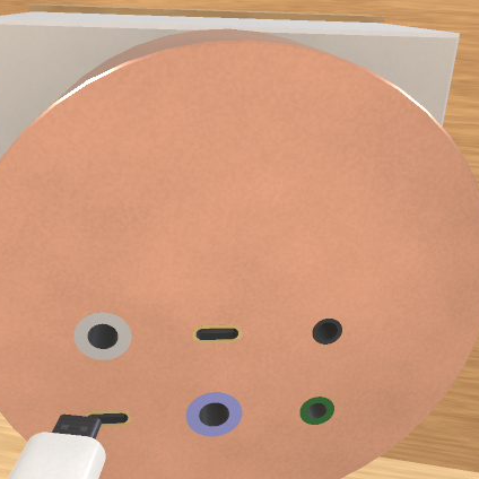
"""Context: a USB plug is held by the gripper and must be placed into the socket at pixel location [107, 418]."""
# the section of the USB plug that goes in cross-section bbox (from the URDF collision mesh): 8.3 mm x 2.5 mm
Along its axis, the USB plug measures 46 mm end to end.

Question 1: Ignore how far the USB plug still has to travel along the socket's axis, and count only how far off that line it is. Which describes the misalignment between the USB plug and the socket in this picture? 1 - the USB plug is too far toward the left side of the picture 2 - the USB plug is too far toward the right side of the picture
1

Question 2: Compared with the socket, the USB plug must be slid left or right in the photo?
Right

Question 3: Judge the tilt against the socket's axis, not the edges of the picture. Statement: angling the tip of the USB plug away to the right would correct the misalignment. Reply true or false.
false

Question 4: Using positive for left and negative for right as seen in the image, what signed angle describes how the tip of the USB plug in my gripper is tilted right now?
-10°

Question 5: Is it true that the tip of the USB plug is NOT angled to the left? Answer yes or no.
yes

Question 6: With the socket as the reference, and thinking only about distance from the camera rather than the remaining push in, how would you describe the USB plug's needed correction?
Further from the camera

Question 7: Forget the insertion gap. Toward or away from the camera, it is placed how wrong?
Too much toward the camera

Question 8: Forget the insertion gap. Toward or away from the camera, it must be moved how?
Away from the camera
